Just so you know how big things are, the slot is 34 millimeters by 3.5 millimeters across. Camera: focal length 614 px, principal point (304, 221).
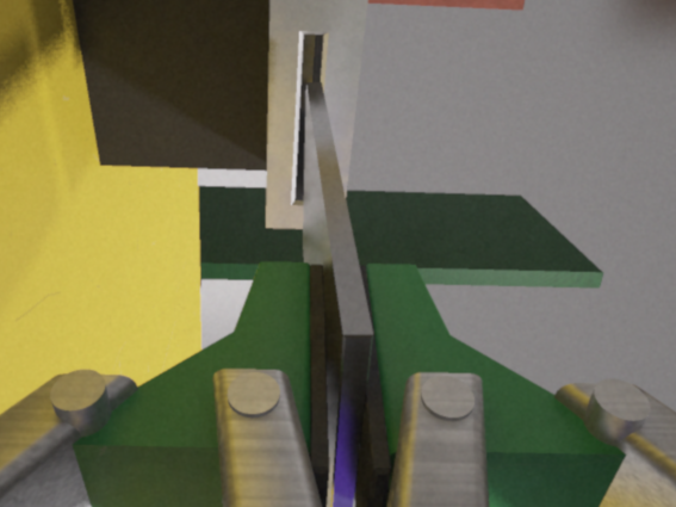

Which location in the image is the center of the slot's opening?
(308, 126)
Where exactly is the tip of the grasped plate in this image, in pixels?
(311, 169)
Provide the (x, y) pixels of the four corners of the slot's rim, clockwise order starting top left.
(303, 35), (324, 36), (312, 203), (294, 202)
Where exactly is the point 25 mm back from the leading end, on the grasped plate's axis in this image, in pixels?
(321, 248)
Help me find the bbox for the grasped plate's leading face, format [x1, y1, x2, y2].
[302, 82, 321, 243]
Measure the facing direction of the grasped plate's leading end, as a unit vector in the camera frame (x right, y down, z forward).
[-0.05, -0.55, 0.83]
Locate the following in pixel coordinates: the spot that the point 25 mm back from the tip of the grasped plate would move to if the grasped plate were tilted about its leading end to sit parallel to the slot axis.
(317, 255)
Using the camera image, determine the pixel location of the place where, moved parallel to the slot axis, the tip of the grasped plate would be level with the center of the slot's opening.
(310, 155)
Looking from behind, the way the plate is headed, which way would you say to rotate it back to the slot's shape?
Clockwise.
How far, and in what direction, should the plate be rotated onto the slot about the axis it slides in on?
1.8 degrees clockwise
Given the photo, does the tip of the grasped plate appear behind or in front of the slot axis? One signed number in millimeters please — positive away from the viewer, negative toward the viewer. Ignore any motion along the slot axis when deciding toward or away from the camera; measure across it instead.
6.0
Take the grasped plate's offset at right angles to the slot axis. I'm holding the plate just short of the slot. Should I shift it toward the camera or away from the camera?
I should shift it toward the camera.
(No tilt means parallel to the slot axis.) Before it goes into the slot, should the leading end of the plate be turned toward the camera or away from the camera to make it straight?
toward
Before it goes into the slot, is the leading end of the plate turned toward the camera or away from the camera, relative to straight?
away
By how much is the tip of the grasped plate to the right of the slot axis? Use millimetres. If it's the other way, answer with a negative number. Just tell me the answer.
0.1
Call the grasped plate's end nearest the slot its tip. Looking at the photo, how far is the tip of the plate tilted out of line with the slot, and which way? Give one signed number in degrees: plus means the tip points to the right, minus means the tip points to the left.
-1.6°
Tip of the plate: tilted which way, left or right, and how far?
1.6° to the left
